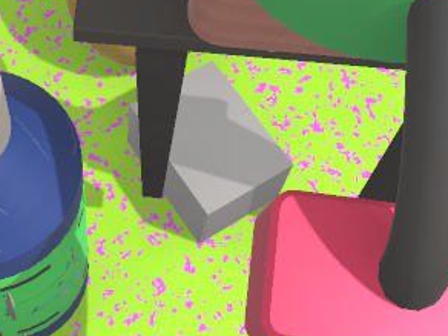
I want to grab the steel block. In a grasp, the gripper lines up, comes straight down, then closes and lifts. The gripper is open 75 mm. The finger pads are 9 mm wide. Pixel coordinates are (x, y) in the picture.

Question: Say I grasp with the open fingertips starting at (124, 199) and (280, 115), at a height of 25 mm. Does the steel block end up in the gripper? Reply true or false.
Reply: true
